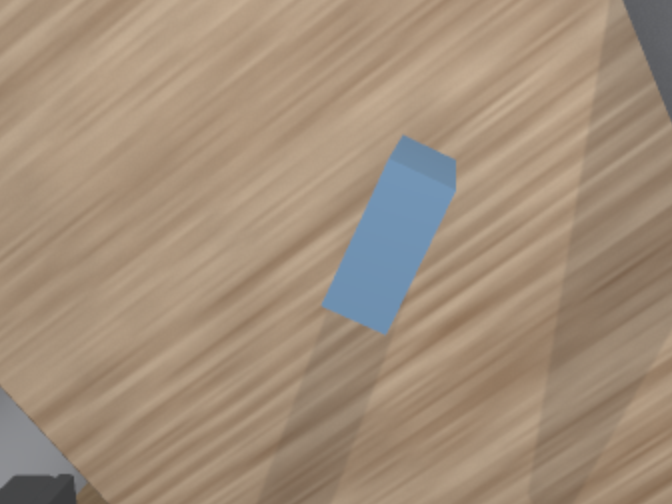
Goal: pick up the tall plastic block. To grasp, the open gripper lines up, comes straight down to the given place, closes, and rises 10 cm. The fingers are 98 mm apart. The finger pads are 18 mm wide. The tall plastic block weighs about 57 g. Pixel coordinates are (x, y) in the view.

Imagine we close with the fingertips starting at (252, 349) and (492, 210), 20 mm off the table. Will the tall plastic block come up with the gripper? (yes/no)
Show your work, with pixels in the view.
Way in: clear.
The fingers overlap it by 42 mm from their tips.
They meet a corner or a slope.
That's too steep for friction to hold.
Answer: no
